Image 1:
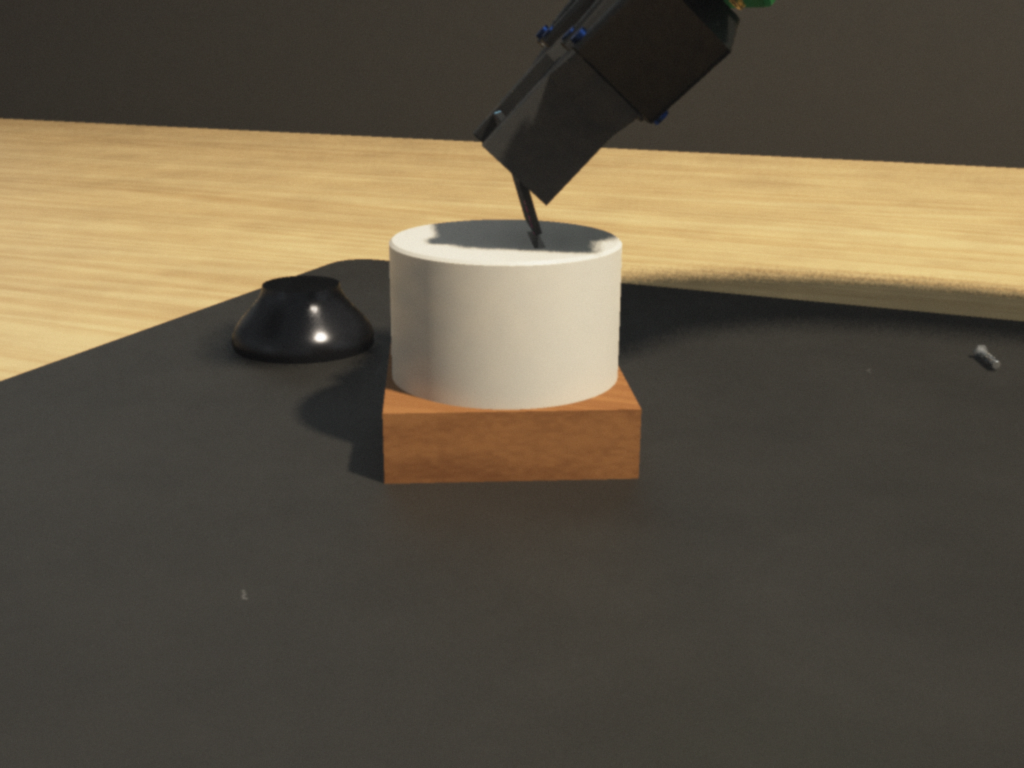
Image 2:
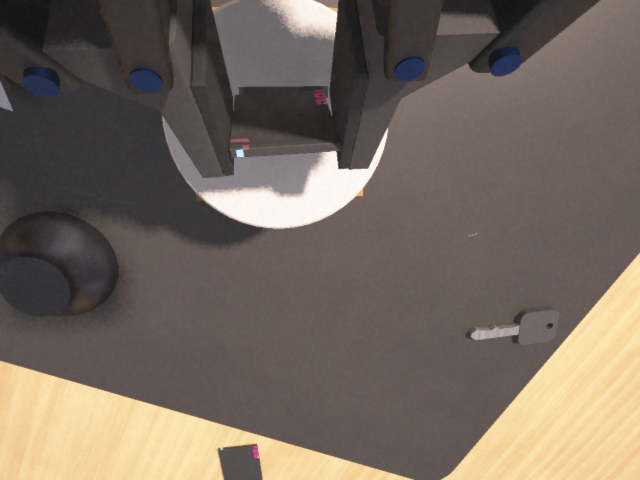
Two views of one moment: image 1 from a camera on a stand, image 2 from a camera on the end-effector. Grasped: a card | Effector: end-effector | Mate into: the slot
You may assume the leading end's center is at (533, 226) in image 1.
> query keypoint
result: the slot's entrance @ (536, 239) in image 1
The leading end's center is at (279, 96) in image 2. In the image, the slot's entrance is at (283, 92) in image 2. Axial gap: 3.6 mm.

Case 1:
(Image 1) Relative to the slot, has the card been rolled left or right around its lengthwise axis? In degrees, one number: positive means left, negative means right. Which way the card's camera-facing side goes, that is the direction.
-2

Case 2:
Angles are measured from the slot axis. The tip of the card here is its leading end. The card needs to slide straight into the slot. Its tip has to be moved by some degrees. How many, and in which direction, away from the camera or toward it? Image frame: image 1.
4 degrees, toward the camera.

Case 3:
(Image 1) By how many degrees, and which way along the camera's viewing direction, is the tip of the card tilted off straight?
4° away from the camera

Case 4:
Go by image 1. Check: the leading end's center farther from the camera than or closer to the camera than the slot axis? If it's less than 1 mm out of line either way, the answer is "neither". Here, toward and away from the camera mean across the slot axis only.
farther

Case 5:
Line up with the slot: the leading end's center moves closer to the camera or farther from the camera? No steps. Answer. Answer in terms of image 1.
closer

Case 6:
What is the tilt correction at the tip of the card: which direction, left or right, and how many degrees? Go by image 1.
Left, 17°

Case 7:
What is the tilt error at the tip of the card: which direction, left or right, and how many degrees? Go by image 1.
Right, 17°
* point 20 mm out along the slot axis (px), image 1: (537, 168)
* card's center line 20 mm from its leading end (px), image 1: (513, 158)
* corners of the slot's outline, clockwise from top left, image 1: (526, 231), (538, 231), (546, 248), (534, 248)
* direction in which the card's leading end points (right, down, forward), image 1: [0.28, 0.90, 0.34]
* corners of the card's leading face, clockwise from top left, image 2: (234, 94), (322, 90), (322, 97), (235, 102)
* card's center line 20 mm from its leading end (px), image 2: (283, 126)
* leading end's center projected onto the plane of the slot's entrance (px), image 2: (279, 95)
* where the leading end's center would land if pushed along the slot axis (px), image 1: (533, 238)

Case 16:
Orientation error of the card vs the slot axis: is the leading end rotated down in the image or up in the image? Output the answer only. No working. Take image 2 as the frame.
up

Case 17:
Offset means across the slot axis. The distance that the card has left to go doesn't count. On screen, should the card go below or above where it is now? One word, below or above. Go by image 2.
above
